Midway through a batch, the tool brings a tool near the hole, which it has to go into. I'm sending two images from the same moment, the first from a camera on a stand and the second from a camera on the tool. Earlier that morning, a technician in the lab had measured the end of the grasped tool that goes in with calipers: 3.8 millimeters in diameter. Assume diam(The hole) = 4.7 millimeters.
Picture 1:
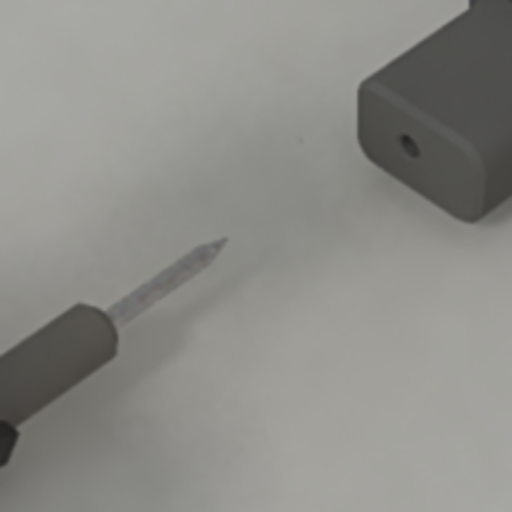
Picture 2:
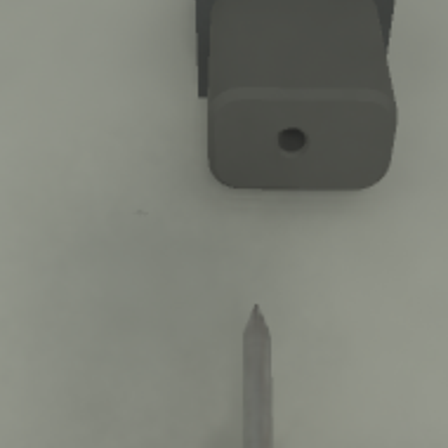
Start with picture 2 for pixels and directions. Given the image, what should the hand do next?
Move the tool 6.5 mm right and 0.8 mm away from the camera. Then guide it straight in.
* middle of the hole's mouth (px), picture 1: x=408, y=148
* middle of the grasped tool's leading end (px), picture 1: x=227, y=239
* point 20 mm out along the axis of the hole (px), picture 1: x=330, y=203
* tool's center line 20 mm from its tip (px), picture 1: x=142, y=298
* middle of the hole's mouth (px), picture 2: x=291, y=142
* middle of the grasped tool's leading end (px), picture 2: x=256, y=305
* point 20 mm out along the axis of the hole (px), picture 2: x=296, y=219
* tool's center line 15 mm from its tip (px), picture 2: x=257, y=387
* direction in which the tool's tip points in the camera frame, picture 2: [-0.01, -0.79, 0.62]
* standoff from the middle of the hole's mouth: 39.1 mm
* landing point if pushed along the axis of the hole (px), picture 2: x=253, y=140
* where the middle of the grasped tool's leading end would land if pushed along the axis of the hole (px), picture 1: x=382, y=130
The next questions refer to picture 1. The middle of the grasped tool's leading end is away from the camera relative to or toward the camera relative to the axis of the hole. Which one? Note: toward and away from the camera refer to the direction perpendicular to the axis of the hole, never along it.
away
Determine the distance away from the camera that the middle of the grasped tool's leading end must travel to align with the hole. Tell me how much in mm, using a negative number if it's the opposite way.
-3.7
